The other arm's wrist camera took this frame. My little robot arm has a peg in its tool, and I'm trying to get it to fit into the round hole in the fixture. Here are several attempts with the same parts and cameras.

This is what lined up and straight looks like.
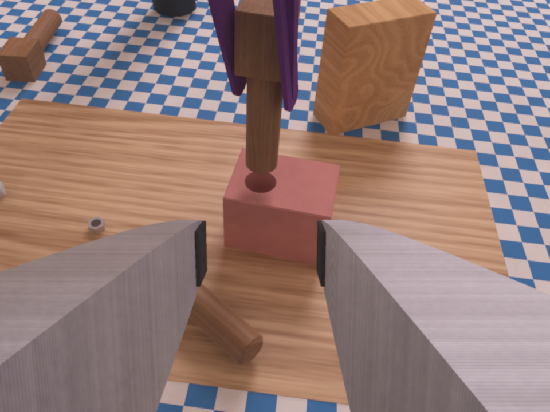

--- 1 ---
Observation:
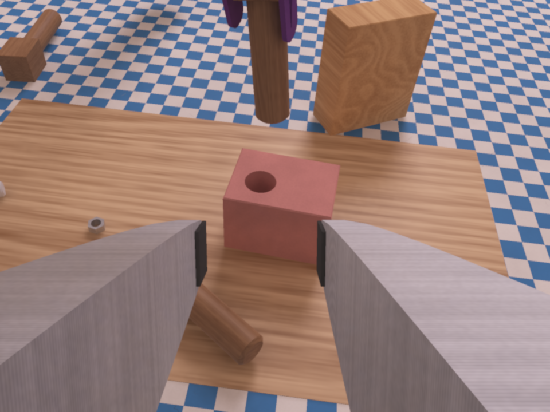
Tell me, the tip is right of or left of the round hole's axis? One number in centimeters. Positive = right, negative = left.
0.5

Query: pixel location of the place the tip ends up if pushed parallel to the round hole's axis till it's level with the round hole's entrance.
(268, 176)

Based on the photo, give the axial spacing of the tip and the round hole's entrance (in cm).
4.4 cm

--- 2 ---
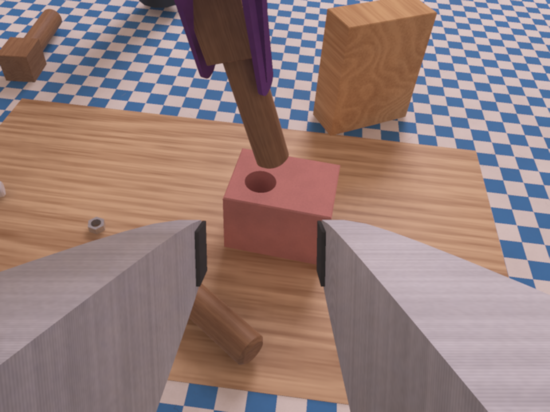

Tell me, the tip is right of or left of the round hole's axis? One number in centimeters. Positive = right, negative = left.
0.7

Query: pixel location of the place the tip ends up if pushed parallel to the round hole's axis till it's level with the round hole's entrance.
(271, 192)

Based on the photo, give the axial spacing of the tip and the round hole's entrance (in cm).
2.4 cm

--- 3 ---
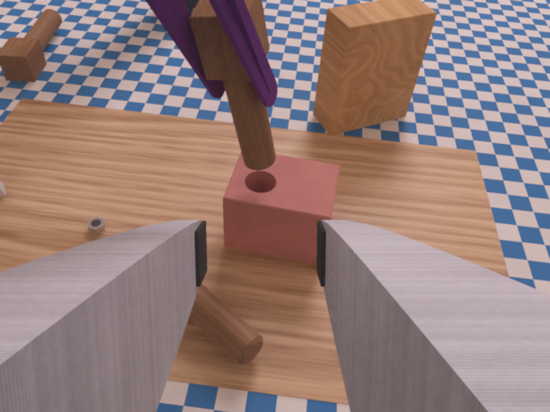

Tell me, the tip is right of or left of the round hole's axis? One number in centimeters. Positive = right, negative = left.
-0.1

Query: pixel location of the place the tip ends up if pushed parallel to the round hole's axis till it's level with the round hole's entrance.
(259, 183)

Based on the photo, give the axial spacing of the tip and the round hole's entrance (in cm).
1.8 cm

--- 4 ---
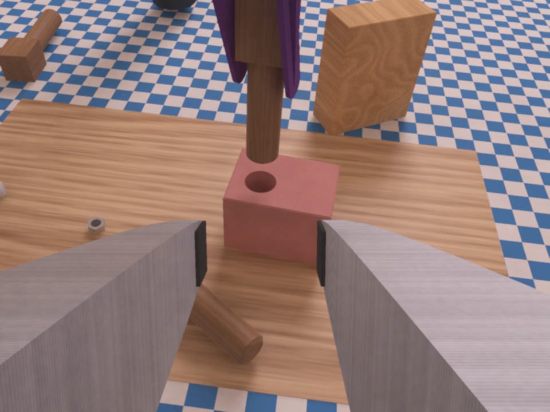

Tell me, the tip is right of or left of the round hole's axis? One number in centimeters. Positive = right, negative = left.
0.0

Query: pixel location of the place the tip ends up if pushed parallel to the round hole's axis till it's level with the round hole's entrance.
(260, 181)

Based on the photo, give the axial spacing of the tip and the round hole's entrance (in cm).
2.0 cm

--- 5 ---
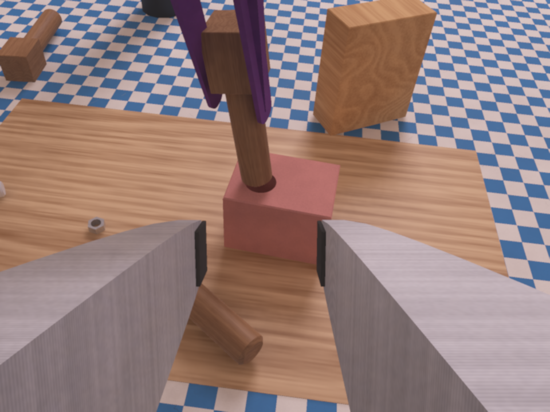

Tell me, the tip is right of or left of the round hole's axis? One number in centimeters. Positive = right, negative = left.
-0.2

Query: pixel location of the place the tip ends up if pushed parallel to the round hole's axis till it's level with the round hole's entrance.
(257, 182)

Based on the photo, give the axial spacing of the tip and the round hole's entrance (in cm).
0.3 cm

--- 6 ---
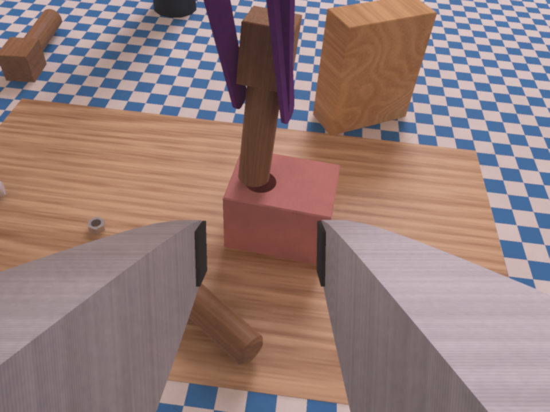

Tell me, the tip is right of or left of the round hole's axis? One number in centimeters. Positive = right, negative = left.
-0.4

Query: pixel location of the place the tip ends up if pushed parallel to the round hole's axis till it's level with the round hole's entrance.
(253, 181)

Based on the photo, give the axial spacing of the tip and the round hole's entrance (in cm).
0.2 cm

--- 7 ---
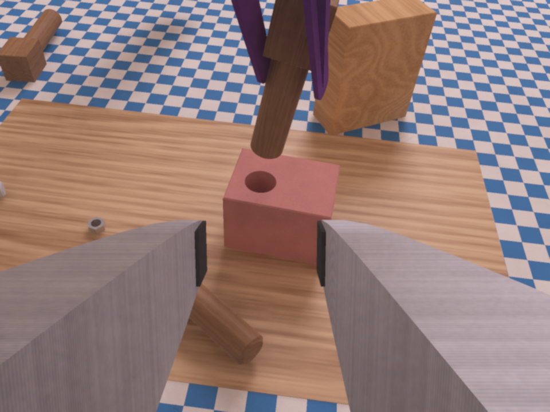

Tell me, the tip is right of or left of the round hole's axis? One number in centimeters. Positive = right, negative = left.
0.2

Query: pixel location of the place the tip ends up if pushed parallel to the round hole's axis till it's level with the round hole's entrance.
(264, 183)

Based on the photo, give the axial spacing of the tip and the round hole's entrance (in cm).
2.6 cm
